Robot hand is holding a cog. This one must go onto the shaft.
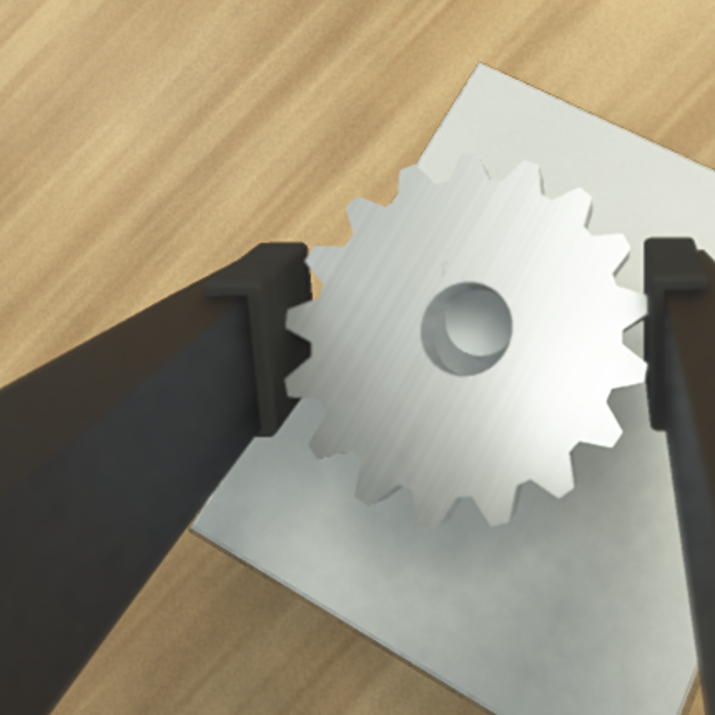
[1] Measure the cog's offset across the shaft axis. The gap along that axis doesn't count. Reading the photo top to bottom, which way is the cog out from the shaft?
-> Toward the bottom

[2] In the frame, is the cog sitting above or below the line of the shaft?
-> Below

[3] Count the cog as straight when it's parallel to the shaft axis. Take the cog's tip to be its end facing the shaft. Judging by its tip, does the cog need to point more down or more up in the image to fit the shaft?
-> down

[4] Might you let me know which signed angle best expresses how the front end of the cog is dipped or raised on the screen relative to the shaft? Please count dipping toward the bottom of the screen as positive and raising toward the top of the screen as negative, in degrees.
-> -3°
